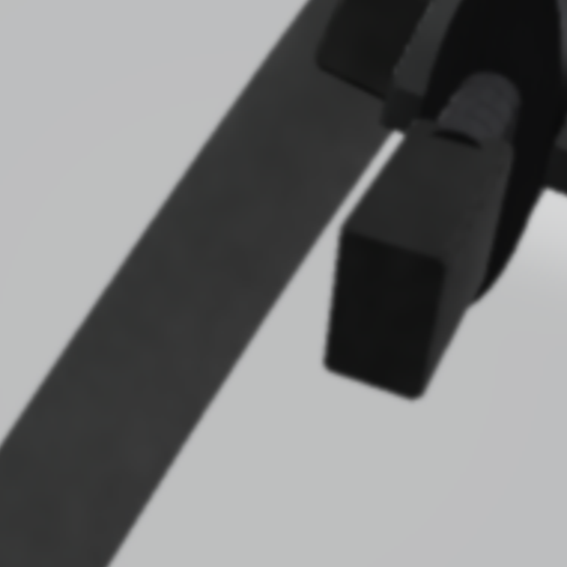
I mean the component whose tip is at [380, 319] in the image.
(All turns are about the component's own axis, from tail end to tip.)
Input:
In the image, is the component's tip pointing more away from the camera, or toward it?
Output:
toward

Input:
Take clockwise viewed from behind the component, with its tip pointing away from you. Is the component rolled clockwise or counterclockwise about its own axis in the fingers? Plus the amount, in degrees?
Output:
clockwise, 6.0°

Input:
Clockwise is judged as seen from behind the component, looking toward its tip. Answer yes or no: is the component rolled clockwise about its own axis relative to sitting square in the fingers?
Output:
yes
